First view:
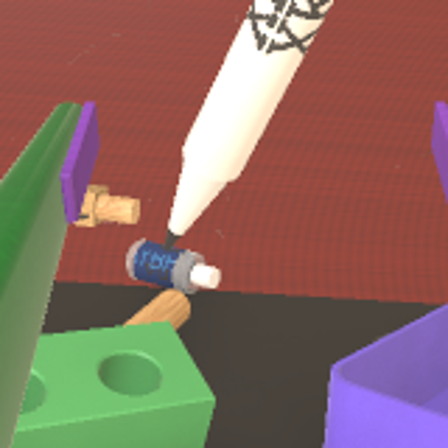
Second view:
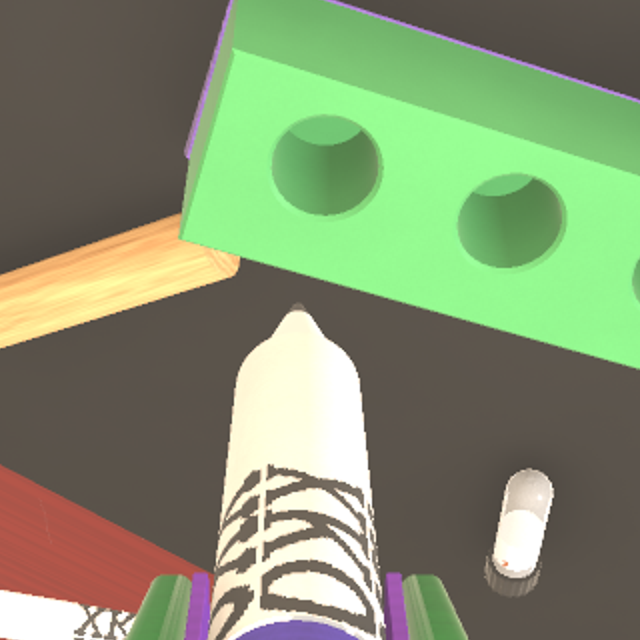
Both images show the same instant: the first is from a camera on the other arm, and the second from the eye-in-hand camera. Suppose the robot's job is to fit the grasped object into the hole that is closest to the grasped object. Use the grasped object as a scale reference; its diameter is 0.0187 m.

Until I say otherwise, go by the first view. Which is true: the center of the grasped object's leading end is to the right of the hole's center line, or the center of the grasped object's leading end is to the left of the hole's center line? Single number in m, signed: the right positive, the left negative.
+0.0027

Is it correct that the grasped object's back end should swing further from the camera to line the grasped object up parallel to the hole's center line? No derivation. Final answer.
yes

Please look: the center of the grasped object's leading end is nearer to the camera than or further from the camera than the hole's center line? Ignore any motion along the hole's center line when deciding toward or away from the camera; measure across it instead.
further

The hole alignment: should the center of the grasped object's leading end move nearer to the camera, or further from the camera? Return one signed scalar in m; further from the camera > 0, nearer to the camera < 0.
-0.0037

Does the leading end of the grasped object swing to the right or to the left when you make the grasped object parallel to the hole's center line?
right

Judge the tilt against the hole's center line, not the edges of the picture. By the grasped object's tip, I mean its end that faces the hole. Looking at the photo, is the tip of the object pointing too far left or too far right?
It's pointing too far left.

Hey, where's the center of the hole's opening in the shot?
x=130, y=371

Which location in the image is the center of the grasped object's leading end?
x=166, y=249

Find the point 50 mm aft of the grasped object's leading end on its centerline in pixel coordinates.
x=224, y=135

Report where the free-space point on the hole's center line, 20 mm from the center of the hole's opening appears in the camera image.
x=141, y=323

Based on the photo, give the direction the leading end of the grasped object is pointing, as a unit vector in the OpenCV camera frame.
[-0.40, 0.74, 0.55]

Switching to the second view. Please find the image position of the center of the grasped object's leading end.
x=298, y=308

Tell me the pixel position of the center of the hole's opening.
x=324, y=169

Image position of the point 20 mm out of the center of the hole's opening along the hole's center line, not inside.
x=324, y=222

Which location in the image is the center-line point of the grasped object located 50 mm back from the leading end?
x=297, y=416

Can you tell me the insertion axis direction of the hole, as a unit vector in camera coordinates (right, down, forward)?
[0.02, -0.72, 0.70]

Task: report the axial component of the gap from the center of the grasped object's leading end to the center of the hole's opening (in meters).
0.0474 m

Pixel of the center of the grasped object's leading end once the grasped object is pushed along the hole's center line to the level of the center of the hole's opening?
x=302, y=172

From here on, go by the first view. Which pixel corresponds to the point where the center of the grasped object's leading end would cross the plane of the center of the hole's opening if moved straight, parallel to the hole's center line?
x=140, y=366
